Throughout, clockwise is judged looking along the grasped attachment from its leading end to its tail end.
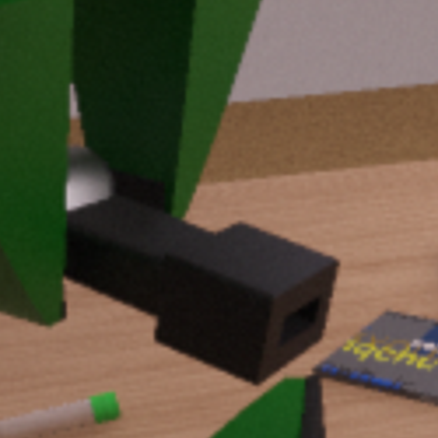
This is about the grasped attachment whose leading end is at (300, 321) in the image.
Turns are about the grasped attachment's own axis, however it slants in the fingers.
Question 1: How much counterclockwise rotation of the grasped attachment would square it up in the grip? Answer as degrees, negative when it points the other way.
7
